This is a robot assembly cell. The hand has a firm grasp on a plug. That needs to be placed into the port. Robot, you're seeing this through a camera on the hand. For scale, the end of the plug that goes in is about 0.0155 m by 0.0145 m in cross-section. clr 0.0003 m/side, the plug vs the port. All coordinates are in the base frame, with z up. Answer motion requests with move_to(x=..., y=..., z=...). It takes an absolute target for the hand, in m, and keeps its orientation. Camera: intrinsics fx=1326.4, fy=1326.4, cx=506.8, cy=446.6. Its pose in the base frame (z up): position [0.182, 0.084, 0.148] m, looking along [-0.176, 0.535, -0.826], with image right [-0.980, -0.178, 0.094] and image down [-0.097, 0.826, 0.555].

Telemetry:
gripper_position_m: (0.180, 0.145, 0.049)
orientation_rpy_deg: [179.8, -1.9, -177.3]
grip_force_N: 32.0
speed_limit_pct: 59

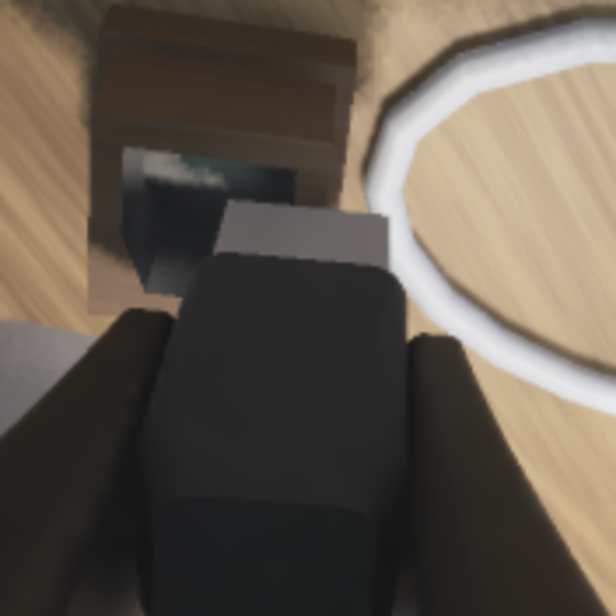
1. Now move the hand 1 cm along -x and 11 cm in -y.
move_to(x=0.170, y=0.035, z=0.049)
